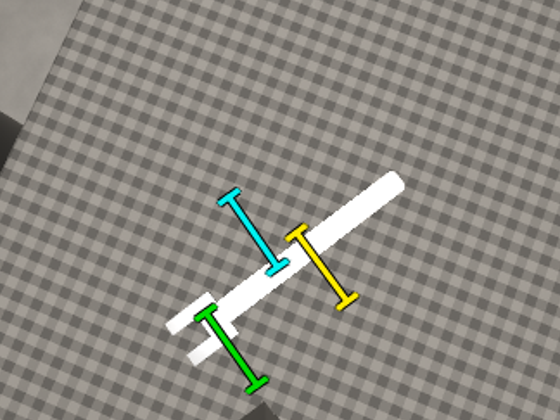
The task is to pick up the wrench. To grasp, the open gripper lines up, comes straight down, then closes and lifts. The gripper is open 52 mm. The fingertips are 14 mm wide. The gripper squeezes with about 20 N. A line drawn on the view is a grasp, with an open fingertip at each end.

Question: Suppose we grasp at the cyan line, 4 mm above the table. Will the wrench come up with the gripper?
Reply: No
